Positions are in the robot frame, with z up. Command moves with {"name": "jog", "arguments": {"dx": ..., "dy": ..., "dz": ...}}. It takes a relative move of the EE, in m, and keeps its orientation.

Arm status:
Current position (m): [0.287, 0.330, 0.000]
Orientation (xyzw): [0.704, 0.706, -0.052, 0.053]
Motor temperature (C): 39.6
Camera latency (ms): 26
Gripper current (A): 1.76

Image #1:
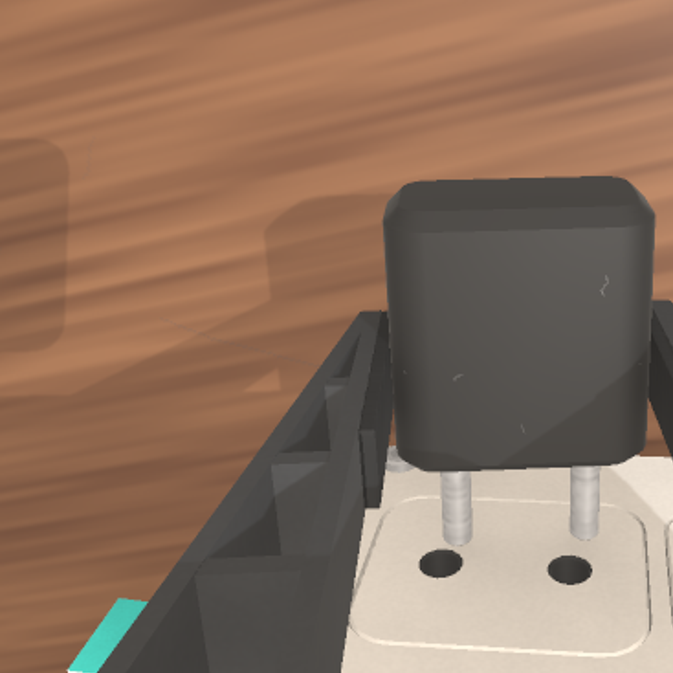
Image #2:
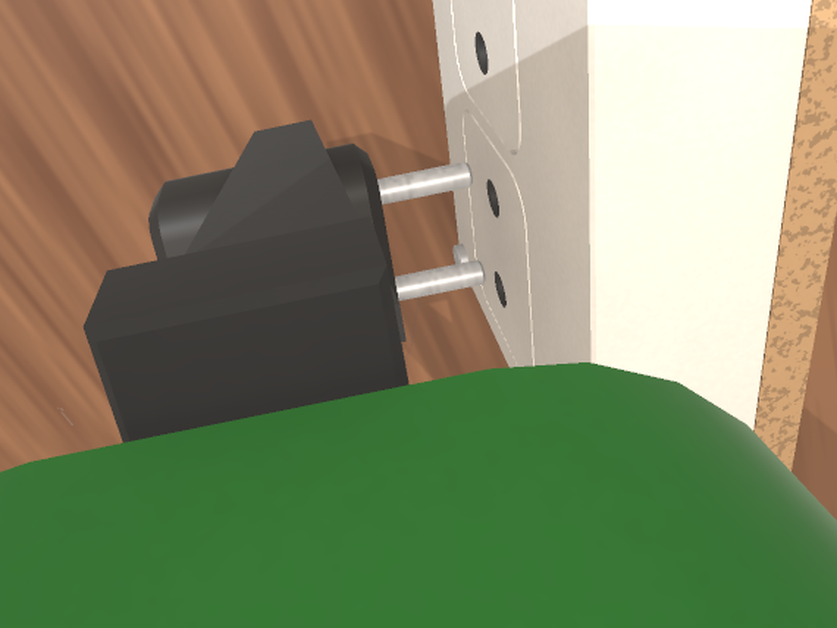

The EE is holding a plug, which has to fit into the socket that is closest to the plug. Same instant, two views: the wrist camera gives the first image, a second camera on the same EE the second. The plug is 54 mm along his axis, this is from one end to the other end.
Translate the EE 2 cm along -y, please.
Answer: {"name": "jog", "arguments": {"dx": 0.000, "dy": -0.020, "dz": 0.000}}
